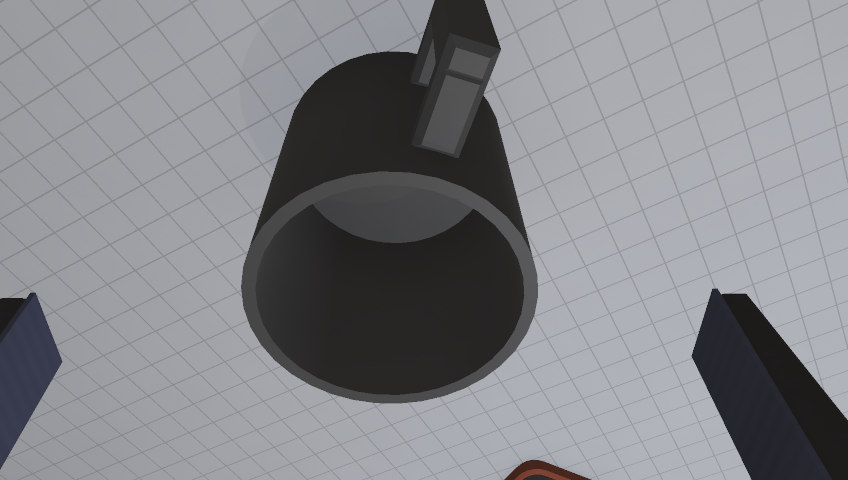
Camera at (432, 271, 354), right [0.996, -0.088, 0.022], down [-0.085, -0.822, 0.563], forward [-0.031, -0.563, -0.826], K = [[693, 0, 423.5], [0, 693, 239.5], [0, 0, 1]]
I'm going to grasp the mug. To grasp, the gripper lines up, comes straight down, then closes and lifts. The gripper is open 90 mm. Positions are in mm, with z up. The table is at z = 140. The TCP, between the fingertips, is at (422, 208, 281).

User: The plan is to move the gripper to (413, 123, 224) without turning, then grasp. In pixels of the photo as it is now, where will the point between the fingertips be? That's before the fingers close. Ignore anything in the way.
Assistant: (391, 423)

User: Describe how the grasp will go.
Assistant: The fingers miss it, and close on air.

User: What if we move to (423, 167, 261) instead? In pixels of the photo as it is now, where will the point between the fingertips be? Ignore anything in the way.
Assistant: (414, 415)

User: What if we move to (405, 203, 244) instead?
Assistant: (298, 222)

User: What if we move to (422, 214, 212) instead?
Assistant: (385, 91)

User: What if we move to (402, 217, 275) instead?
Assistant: (228, 255)
